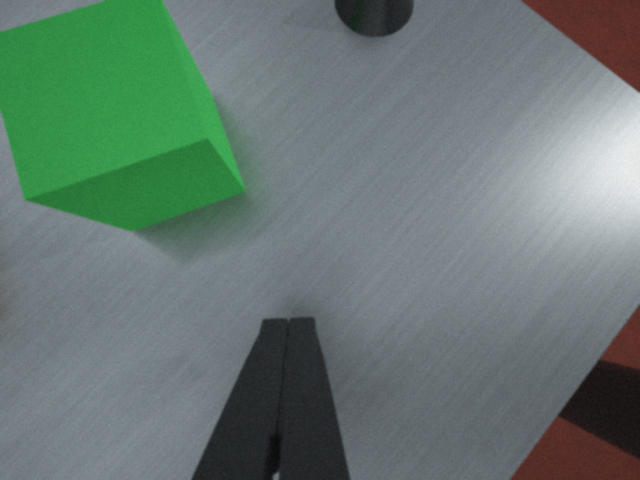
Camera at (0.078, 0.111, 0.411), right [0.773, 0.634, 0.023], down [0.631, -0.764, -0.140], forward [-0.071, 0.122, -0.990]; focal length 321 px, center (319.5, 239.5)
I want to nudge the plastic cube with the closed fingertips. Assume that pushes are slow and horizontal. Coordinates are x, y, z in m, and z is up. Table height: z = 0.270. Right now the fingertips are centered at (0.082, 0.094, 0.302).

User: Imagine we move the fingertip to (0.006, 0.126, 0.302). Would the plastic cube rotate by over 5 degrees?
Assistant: Yes.
